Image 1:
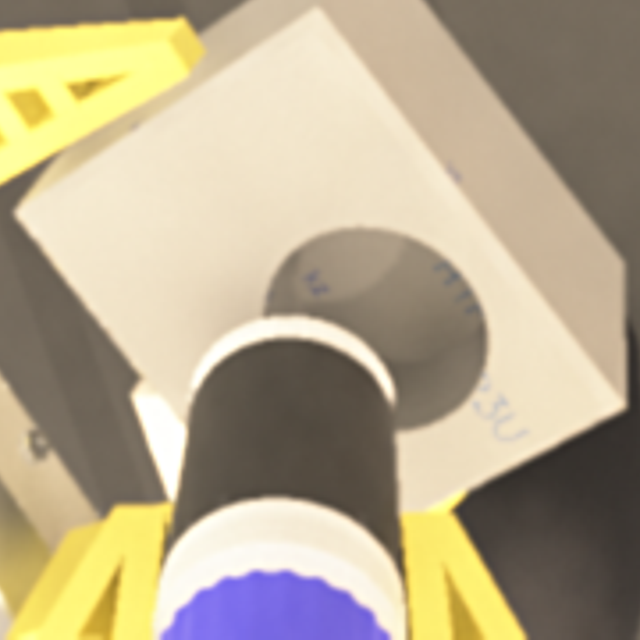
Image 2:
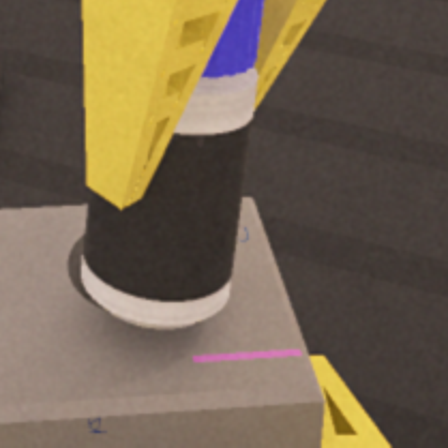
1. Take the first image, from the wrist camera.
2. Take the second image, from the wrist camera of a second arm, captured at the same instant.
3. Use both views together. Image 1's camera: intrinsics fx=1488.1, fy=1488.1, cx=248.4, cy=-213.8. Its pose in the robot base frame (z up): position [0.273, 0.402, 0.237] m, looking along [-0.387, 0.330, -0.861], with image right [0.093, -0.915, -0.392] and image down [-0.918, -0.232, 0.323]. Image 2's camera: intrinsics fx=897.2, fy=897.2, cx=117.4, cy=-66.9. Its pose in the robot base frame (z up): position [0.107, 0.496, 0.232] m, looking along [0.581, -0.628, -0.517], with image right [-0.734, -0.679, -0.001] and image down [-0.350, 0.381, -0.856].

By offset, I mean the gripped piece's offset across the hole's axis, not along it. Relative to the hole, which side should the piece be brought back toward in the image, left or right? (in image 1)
Right
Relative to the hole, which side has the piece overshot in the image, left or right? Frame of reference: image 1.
Left
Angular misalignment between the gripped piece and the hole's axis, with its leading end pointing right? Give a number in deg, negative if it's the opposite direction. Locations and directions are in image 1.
-10
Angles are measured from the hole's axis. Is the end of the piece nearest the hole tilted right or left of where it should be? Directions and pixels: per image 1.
left
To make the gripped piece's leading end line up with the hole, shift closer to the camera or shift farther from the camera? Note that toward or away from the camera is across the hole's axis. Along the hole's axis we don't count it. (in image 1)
Closer
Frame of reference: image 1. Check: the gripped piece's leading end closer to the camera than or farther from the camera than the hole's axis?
Farther
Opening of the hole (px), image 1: (374, 331)
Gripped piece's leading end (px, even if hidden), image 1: (293, 395)
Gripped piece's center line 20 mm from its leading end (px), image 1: (285, 538)
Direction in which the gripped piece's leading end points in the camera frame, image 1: [0.07, -0.23, 0.97]
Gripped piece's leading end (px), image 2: (153, 291)
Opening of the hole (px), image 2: (144, 262)
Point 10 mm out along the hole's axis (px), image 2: (144, 205)
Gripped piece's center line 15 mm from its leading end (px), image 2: (165, 191)
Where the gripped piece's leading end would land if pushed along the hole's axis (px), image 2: (153, 310)
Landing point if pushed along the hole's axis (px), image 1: (299, 377)
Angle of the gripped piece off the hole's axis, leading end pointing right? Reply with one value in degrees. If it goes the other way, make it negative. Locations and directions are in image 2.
-6
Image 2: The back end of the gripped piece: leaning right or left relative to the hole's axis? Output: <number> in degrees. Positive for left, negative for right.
-6
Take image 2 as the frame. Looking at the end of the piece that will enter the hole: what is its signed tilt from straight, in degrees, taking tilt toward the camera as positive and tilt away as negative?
8°
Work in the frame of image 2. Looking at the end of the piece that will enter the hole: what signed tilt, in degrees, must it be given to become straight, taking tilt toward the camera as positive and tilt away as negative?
-8°
